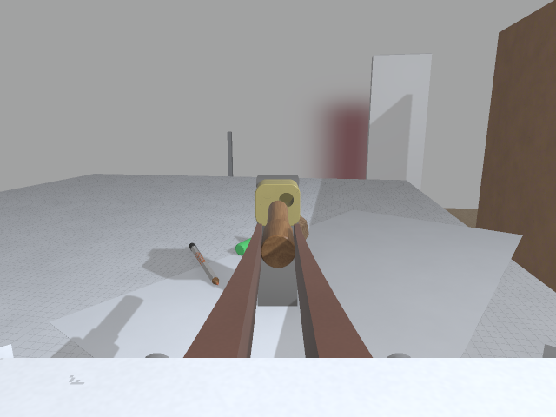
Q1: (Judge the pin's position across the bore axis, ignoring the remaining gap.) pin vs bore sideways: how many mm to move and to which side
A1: 6.9 mm, right
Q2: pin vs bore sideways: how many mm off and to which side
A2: 6.9 mm, left
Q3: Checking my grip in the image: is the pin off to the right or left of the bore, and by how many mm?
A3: Left, 6.9 mm
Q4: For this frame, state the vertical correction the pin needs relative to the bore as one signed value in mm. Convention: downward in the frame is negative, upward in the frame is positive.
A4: -7.5 mm
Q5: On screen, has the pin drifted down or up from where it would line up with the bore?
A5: Up
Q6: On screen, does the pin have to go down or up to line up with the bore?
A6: Down
